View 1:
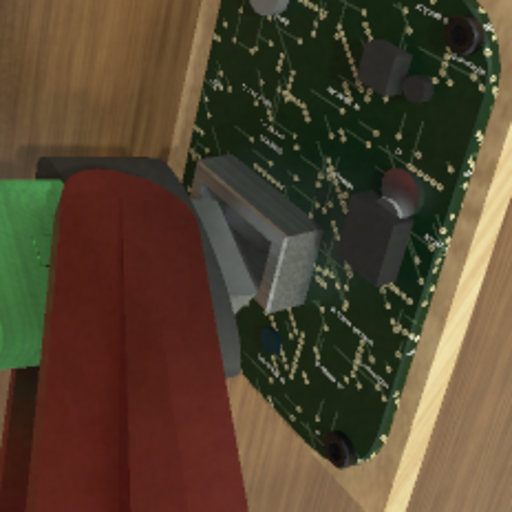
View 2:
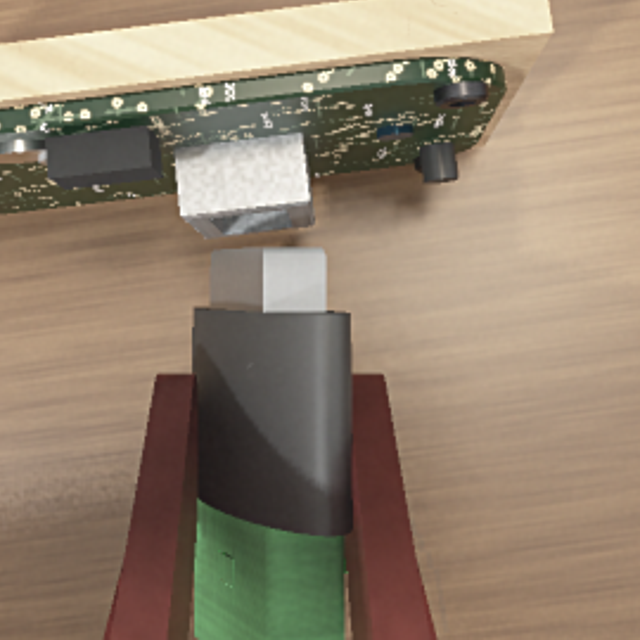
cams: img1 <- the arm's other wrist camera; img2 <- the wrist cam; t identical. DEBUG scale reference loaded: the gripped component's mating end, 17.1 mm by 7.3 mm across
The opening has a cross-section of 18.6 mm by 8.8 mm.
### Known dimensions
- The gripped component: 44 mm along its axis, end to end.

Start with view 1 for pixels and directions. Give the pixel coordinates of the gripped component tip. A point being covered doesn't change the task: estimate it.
(225, 257)

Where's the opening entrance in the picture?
(229, 233)

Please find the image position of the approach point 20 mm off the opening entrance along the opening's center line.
(128, 255)

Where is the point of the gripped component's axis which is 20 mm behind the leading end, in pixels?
(120, 263)

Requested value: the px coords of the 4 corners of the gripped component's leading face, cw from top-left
(217, 202), (256, 292), (234, 315), (197, 225)

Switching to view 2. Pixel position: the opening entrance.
(253, 223)

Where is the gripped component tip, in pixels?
(265, 248)

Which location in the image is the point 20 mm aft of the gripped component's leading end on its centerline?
(265, 428)

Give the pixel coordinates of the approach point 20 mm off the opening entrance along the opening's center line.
(272, 396)

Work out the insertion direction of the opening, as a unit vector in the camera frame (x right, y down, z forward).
[-0.11, -0.97, 0.22]

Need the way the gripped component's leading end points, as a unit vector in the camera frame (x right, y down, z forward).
[0.00, -0.99, 0.15]

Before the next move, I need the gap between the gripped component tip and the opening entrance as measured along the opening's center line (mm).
3.5

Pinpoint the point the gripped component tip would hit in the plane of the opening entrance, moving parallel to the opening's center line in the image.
(262, 218)

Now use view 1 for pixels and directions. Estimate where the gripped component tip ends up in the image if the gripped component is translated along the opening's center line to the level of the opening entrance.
(242, 253)

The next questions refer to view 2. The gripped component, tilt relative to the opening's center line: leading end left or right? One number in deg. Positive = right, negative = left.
+6.5

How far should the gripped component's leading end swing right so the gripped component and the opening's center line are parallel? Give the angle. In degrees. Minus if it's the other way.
-6.5

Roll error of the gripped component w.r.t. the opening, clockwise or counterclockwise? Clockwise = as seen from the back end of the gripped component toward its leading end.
Clockwise

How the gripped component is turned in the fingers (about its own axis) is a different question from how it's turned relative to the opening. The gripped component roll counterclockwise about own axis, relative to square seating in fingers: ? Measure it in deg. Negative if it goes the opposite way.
-22.0

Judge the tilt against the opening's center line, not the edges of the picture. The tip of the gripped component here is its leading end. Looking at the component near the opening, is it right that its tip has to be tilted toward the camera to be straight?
No

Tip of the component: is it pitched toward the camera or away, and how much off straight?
Toward, 4.0°

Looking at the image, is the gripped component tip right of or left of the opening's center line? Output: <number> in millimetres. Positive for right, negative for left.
+1.1

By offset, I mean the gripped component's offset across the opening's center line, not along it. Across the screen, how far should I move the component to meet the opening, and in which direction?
1.1 mm to the left

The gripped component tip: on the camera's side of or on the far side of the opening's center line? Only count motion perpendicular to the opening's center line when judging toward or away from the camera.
Camera's side

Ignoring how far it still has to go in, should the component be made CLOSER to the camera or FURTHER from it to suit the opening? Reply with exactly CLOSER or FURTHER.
FURTHER

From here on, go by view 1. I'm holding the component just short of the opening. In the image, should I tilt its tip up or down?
Up

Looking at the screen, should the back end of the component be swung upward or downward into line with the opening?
downward
